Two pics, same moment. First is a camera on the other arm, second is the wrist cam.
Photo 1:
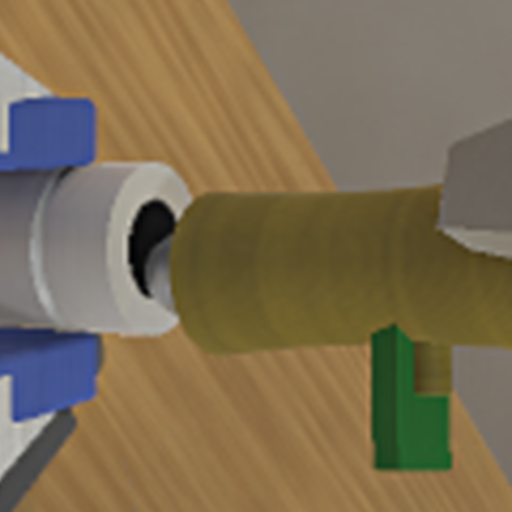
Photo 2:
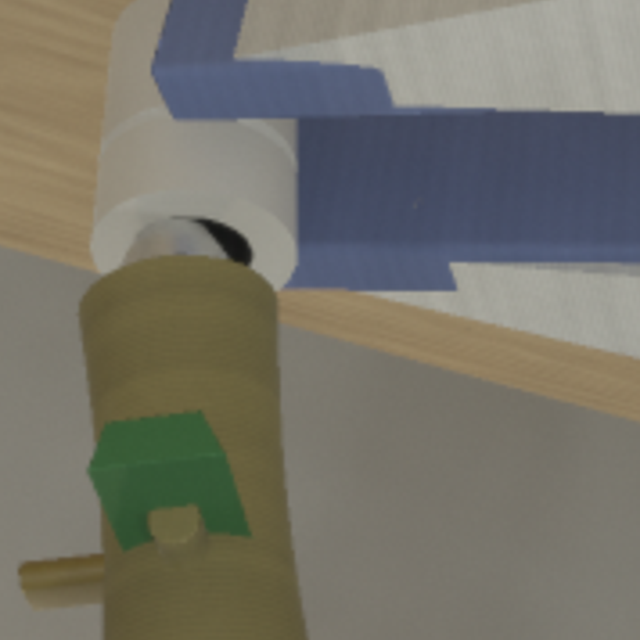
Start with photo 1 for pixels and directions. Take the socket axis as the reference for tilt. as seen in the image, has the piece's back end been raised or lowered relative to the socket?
it's been raised.
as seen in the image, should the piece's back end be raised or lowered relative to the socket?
it should be lowered.
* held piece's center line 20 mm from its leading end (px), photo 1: (345, 268)
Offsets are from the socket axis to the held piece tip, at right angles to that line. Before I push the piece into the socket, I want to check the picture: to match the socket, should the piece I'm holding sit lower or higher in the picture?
higher
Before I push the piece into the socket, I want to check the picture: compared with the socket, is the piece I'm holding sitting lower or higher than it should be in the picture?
lower
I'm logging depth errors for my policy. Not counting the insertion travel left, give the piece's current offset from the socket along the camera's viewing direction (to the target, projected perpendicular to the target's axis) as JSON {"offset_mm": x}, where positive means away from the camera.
{"offset_mm": 1.1}
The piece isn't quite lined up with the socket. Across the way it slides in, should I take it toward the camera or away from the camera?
toward
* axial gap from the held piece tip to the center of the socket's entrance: 0.5 mm
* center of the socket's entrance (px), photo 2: (193, 253)
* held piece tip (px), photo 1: (165, 275)
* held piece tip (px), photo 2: (172, 240)
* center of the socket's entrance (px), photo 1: (155, 248)
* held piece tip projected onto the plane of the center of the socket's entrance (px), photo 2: (172, 235)
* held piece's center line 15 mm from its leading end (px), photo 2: (186, 412)
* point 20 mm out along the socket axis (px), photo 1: (347, 254)
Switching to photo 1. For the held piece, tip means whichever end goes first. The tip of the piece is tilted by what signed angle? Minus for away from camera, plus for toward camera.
-6°
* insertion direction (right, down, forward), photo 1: [-0.79, 0.02, 0.61]
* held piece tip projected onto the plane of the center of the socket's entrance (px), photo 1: (161, 275)
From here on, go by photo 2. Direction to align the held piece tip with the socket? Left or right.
right
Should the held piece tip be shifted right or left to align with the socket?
right
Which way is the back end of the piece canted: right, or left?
It's canted right.
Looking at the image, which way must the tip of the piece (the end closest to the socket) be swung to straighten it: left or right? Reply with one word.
right
